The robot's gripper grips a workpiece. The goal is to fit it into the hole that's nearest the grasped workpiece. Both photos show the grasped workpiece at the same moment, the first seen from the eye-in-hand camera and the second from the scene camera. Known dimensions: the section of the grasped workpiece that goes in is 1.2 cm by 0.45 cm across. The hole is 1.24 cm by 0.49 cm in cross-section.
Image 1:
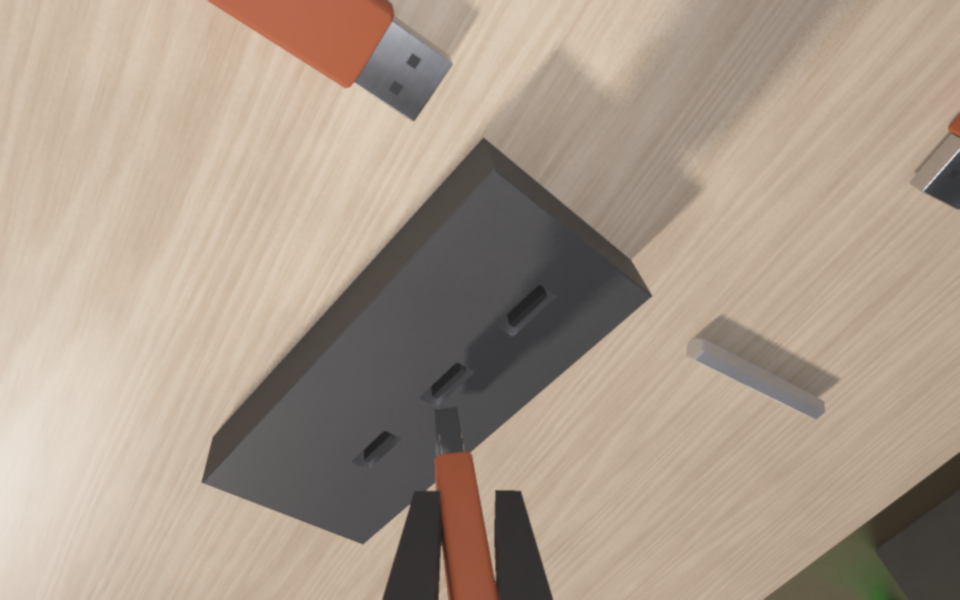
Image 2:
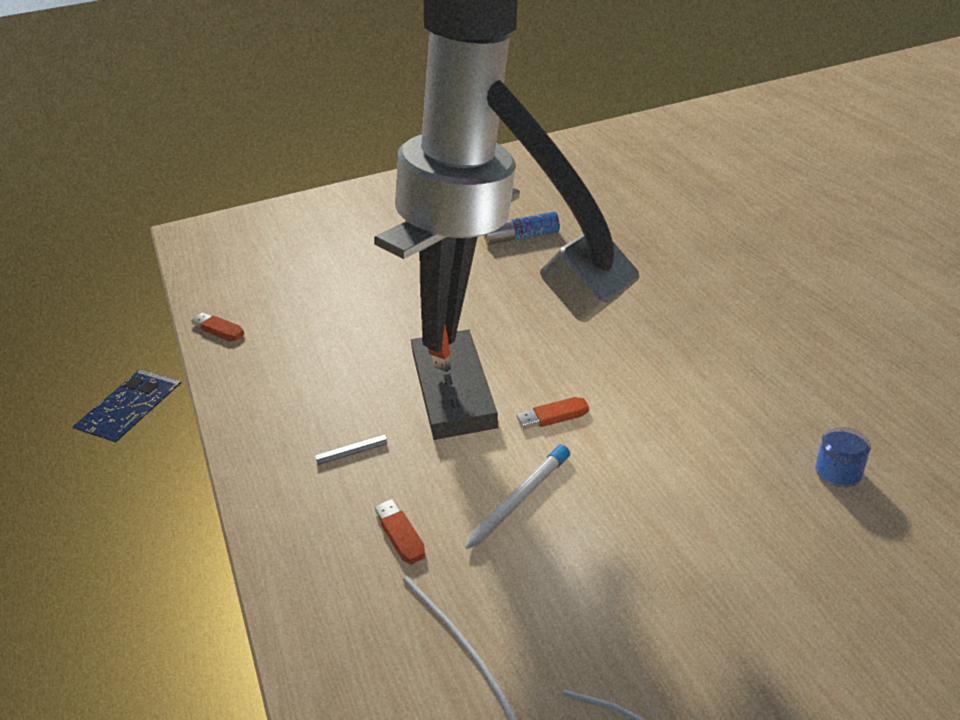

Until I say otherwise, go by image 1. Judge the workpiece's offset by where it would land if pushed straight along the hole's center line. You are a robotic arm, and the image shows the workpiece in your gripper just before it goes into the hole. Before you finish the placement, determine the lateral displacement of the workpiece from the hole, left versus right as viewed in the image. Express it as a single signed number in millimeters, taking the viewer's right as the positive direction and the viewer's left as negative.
-1.2 mm
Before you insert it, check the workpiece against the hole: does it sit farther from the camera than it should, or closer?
Farther
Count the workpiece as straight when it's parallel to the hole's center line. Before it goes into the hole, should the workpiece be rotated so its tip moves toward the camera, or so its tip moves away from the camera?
It should be rotated so its tip moves away from the camera.
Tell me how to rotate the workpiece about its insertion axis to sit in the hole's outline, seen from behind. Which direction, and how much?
Clockwise, 41 degrees
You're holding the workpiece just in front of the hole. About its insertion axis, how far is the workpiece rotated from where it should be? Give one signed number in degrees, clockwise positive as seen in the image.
-41°
